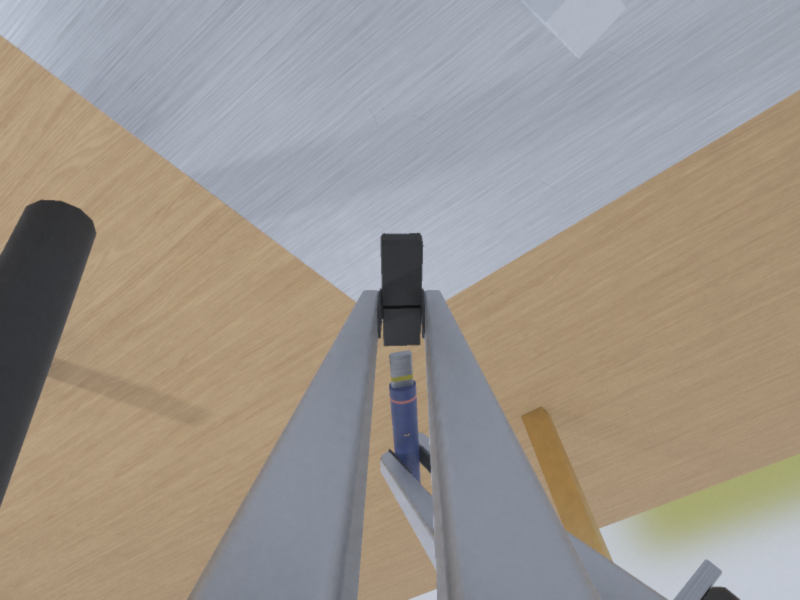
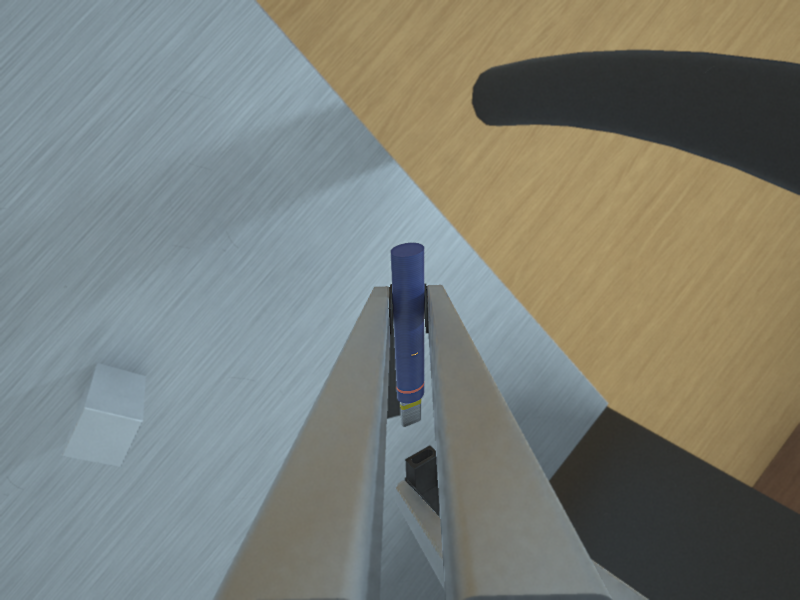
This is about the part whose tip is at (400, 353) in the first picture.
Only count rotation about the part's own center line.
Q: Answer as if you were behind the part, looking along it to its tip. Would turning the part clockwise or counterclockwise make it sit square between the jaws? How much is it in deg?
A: clockwise, 26°
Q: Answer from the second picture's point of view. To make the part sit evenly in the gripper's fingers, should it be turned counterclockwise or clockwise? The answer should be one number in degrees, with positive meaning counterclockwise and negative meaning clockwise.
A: -26
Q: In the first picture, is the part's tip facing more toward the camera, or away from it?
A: toward
